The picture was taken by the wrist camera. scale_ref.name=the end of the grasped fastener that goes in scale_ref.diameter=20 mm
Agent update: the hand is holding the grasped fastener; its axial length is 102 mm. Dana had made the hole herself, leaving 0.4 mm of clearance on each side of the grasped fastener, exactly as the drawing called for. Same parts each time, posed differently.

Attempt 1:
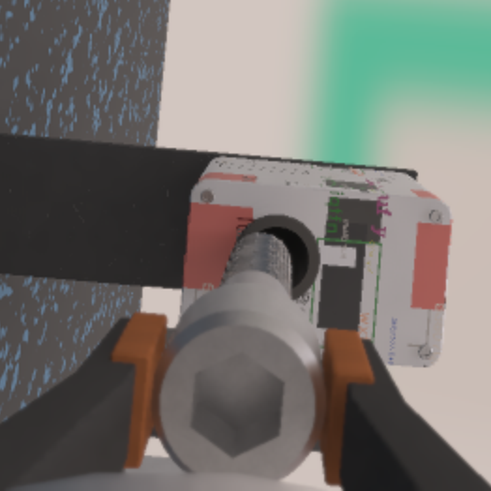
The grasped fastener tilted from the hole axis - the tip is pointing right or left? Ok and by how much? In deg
Right, 1.4 degrees
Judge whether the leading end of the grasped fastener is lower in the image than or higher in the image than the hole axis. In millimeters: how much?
Lower, 0.9 mm
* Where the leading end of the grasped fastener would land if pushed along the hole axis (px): (259, 262)

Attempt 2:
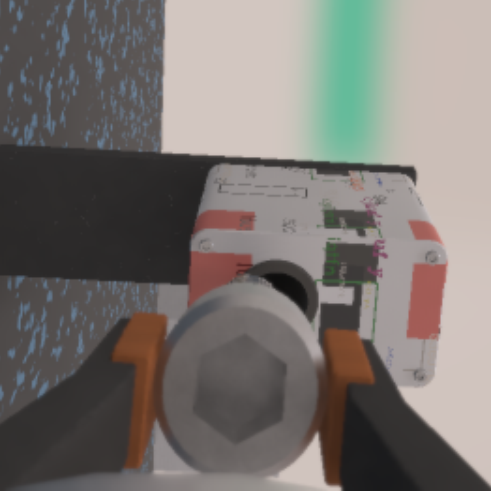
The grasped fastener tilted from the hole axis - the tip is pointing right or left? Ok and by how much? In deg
Left, 0.6 degrees
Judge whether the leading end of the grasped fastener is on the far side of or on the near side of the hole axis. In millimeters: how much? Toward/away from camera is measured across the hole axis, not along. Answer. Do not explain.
Near side, 3.5 mm
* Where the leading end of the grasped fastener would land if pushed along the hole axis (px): (249, 290)

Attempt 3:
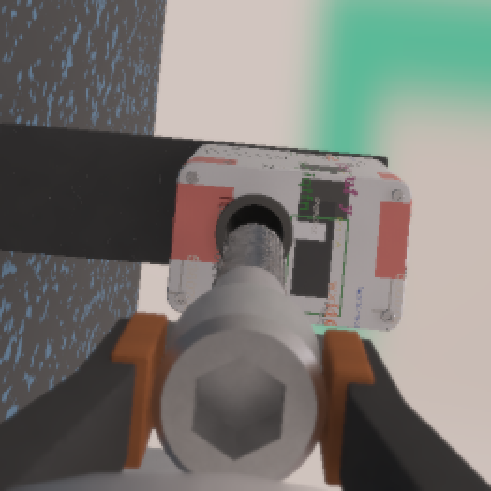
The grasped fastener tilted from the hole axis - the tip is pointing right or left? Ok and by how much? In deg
0.0 degrees
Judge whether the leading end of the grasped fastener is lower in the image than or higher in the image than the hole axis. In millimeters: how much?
0.0 mm
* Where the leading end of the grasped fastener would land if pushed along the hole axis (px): (254, 234)

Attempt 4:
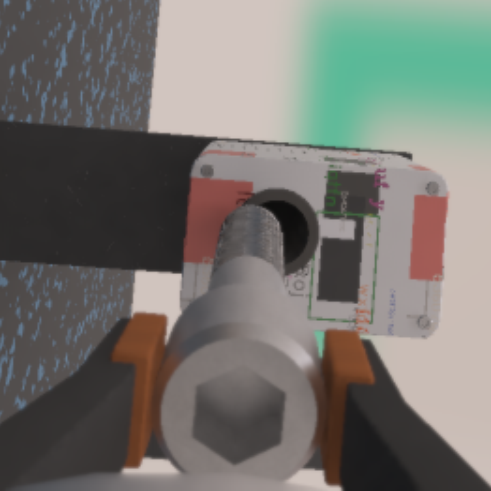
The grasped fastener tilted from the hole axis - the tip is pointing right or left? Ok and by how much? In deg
Right, 0.8 degrees
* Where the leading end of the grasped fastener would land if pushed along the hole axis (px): (250, 233)

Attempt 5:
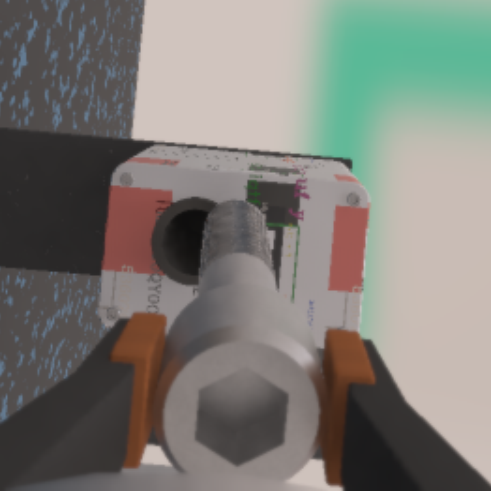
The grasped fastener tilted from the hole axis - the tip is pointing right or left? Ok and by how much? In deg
Left, 3.3 degrees
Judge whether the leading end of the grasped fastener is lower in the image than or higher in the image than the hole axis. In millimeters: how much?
Higher, 4.9 mm
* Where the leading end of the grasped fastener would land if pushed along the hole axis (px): (235, 226)

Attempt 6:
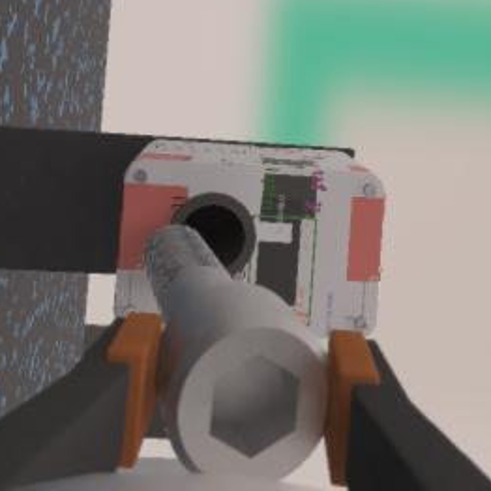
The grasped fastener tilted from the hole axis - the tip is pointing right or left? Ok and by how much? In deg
Left, 11.5 degrees
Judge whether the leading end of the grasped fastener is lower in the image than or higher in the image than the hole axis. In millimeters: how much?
Lower, 4.6 mm
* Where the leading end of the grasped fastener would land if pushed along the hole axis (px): (174, 253)

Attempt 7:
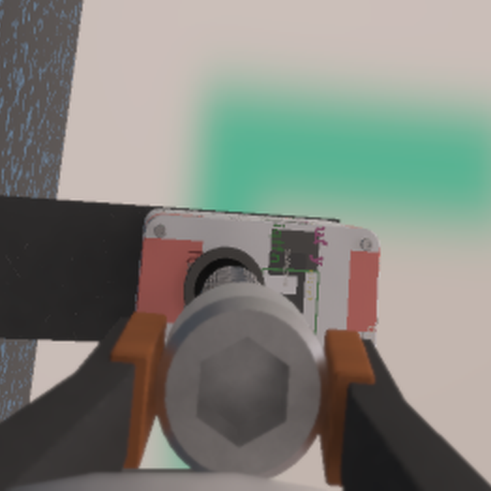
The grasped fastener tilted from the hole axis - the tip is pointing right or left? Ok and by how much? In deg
Right, 5.6 degrees
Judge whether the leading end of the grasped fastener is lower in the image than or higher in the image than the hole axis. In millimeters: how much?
Higher, 0.2 mm
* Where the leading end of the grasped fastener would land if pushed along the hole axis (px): (224, 289)
